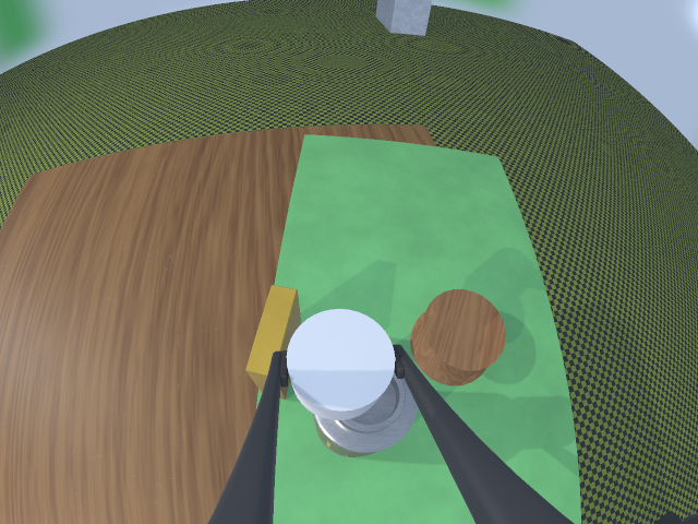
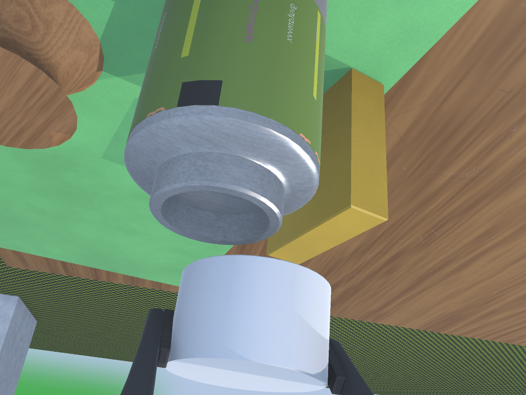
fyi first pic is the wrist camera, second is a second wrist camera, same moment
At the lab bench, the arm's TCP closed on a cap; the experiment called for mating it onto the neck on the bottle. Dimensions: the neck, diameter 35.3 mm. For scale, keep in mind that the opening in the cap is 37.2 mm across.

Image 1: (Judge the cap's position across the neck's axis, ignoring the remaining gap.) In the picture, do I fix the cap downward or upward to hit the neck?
Fix it downward in the picture.
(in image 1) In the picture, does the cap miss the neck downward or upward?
It misses upward in the picture.
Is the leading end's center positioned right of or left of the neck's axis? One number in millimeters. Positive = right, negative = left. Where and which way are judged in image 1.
-15.0
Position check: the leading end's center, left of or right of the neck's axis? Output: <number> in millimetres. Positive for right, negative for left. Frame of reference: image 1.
-15.0
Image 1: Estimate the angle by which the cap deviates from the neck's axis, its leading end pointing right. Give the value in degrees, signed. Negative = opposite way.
-1
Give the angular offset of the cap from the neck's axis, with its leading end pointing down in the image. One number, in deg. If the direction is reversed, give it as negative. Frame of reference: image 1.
0
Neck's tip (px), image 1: [368, 394]
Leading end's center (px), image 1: [337, 375]
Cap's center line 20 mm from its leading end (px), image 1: [340, 360]
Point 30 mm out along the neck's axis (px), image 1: [378, 377]
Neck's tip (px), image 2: [215, 218]
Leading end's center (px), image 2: [256, 284]
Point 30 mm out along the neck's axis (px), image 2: [197, 332]
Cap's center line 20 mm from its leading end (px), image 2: [247, 360]
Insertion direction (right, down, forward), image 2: [0.09, -0.87, 0.49]
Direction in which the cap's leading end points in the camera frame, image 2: [0.10, -0.87, 0.49]
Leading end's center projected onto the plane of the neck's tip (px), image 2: [260, 238]
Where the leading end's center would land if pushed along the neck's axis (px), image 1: [336, 382]
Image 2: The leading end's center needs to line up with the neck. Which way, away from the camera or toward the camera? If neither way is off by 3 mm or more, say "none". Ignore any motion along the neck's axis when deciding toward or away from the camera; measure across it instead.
Toward
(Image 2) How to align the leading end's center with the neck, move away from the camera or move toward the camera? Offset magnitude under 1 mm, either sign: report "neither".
Toward
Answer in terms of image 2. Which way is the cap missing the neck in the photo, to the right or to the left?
It's missing it to the right.
